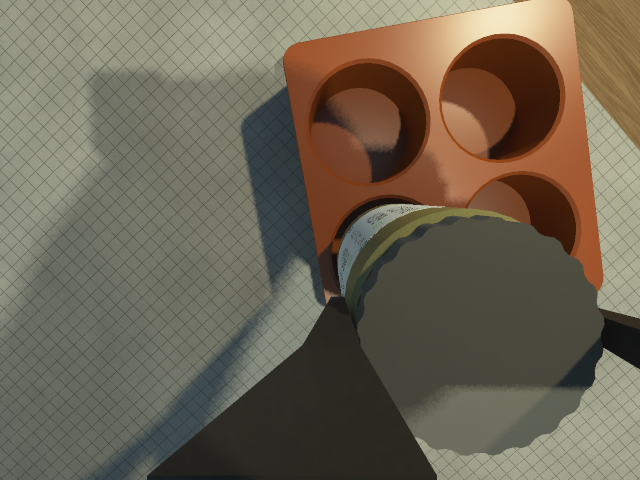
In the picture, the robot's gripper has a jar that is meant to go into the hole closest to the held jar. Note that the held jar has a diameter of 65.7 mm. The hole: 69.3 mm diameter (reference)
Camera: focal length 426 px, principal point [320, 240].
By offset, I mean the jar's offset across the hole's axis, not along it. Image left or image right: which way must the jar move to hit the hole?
Image left

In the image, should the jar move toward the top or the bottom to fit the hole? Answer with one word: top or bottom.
top

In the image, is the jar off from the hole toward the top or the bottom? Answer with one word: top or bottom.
bottom
